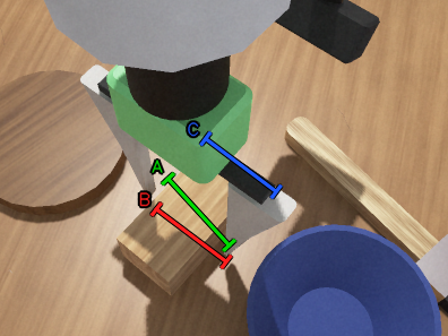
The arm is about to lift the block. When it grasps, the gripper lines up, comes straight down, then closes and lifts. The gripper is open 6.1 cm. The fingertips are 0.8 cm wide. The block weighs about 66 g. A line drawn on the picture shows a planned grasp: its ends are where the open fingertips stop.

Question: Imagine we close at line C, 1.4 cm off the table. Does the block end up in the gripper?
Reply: No.
